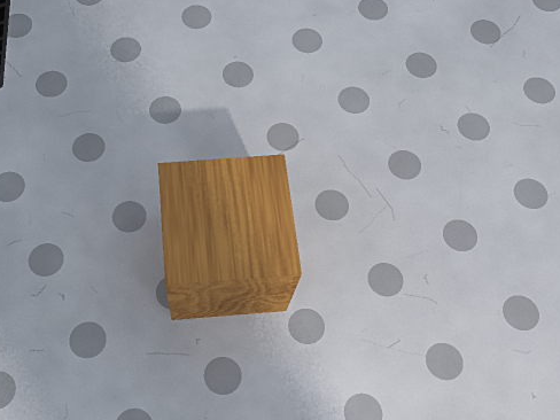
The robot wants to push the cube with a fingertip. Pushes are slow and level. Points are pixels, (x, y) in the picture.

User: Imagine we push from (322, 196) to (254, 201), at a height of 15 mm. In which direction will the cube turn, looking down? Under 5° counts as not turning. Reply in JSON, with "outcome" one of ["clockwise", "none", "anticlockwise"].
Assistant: {"outcome": "anticlockwise"}
